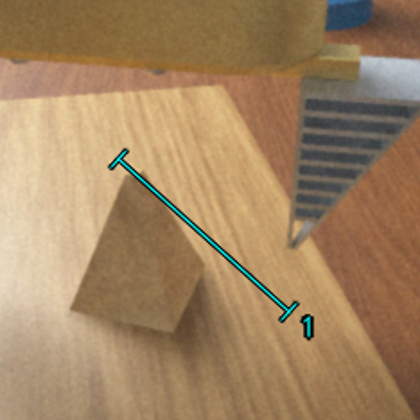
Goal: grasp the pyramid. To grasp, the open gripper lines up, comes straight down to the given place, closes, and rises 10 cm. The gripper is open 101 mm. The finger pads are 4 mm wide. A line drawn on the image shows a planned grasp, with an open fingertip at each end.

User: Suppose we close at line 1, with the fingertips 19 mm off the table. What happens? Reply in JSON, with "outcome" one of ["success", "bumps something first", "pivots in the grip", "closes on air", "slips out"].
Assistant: {"outcome": "closes on air"}
